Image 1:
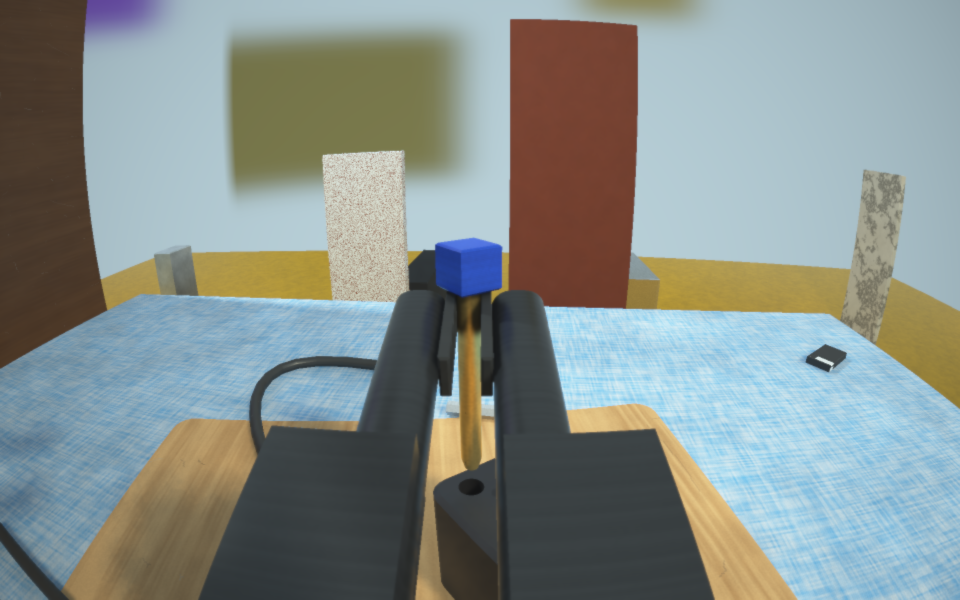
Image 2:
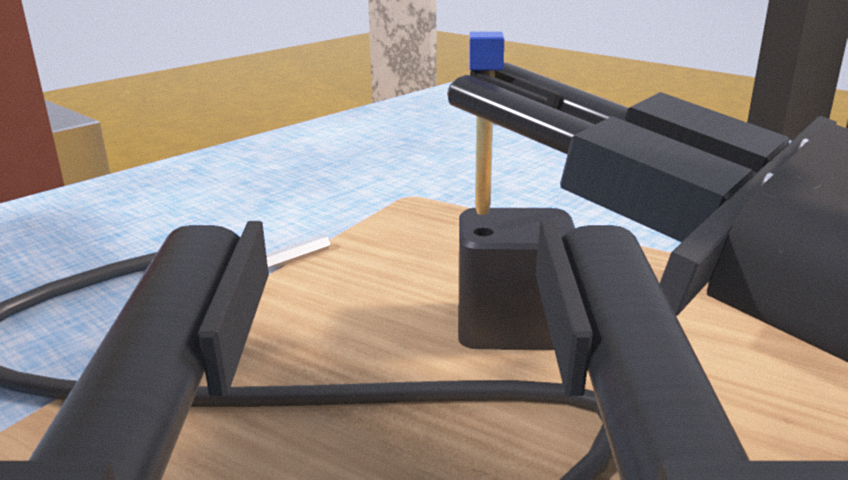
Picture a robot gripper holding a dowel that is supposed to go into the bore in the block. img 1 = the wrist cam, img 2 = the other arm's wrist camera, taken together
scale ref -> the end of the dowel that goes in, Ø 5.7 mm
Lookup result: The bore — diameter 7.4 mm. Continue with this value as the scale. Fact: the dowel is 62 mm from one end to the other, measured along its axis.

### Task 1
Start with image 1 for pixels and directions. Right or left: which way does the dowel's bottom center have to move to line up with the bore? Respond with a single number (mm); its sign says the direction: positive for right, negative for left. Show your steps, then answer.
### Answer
Bottom at [471, 466], bore at [471, 486]
Gap along the axis ≈ 7.2 mm
Pushed straight in, it lands at [471, 485]
Its miss has a component of 0.7 px right
Scale that way ≈ 3.52 px/mm
Offset = 0.7 / 3.52 = 0.2 mm
Answer: -0.2

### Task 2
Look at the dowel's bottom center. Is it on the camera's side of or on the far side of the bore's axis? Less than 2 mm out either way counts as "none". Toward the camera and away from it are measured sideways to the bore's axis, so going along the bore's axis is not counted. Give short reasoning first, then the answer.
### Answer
Image 1: bottom at [471, 466], bore at [471, 486]
Image 2: bottom at [482, 212], bore at [483, 231]
Let g be the gap along the axis, d the offset away from image 1's camera, and s the offset to the right in image 1
s ≈ 0.2 mm
In image 1 it looks 5.9 mm out along the axis: 0.75 g + 0.66 d = 5.9
In image 2 it looks -0.5 mm across the axis (right is positive): -0.85 d + 0.52 s = -0.5
Solving: g = 7.2 mm, d = 0.7 mm
Answer: none
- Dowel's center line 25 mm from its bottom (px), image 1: [470, 388]
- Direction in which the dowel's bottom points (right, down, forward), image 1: [0.00, 0.95, 0.32]
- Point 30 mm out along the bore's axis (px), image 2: [485, 151]
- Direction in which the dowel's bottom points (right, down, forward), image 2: [0.01, 0.90, 0.43]
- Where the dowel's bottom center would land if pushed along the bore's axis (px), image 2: [482, 231]

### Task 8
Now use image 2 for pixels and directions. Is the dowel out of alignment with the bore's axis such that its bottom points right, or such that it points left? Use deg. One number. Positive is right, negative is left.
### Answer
0
